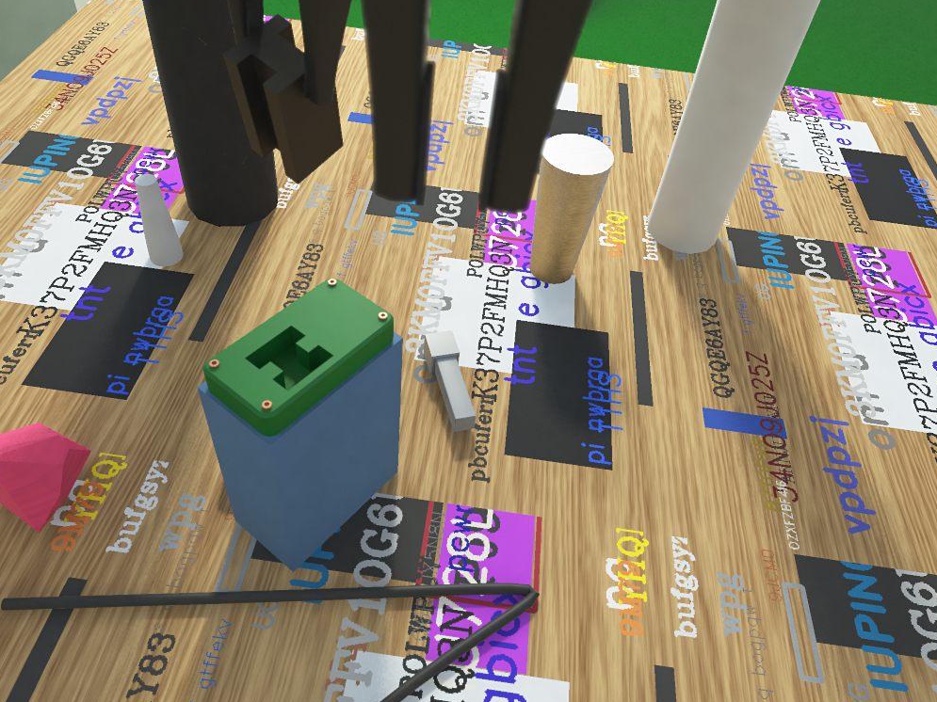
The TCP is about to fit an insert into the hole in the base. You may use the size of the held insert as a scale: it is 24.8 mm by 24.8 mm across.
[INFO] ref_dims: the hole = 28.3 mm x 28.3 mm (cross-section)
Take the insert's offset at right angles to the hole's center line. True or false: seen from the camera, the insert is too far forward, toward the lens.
False

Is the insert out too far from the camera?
Yes

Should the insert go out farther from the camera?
No

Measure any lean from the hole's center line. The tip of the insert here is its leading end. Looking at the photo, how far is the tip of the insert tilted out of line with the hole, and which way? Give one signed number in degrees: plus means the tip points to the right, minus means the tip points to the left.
5°

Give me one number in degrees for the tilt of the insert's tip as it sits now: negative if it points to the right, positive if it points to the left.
-5°

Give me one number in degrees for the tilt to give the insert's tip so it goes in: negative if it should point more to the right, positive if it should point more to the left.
+5°

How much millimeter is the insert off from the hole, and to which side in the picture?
13 mm to the right

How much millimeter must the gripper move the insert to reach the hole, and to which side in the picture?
13 mm to the left

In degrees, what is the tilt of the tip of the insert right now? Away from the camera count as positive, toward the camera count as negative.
+18°

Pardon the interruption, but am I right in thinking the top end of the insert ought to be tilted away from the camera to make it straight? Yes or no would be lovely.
Yes

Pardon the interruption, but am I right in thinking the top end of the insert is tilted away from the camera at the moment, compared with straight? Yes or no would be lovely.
No
